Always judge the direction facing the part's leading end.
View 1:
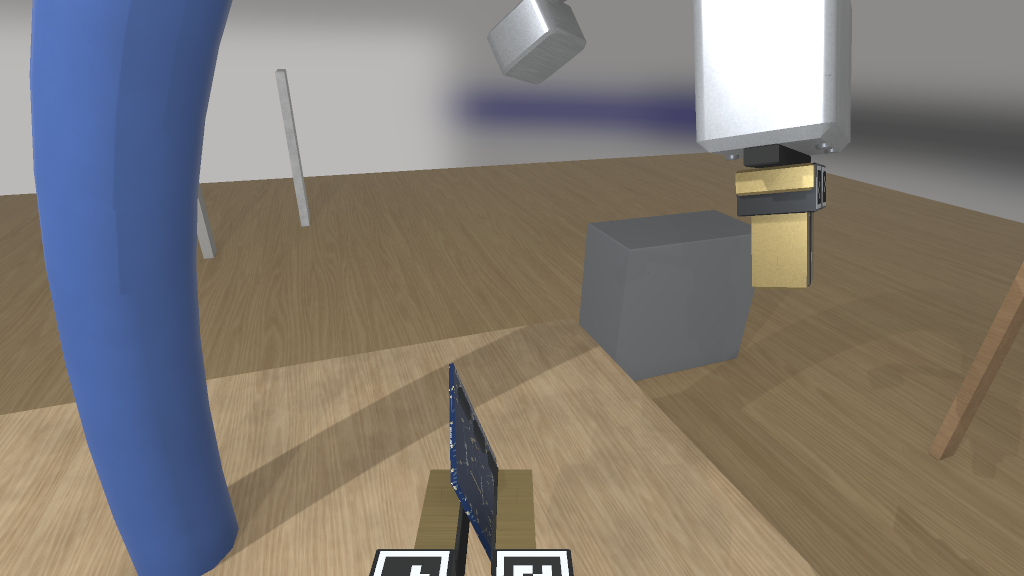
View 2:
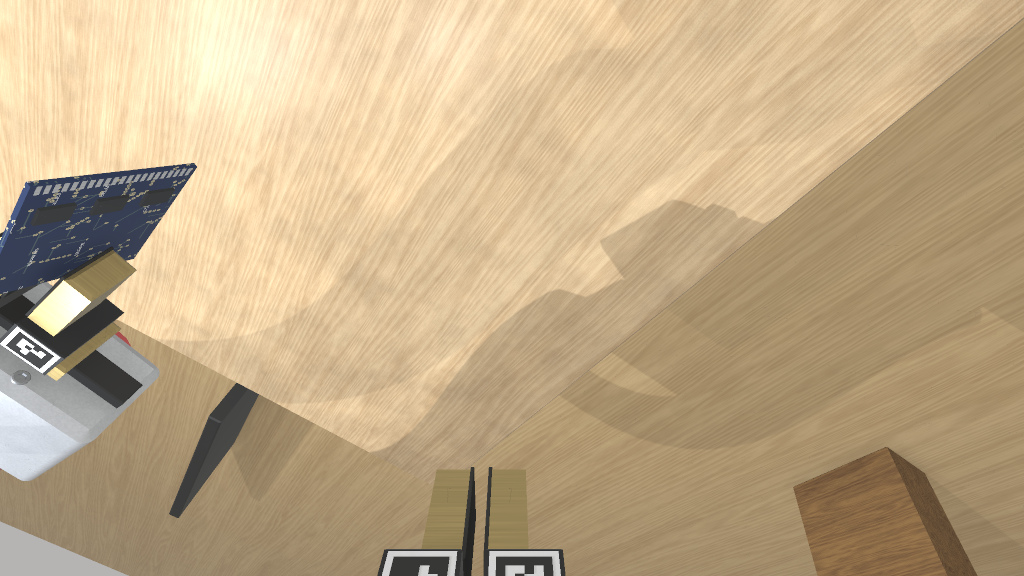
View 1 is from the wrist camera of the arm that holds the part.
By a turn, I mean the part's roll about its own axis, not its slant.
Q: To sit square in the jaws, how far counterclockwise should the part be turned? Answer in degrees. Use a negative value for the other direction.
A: 18
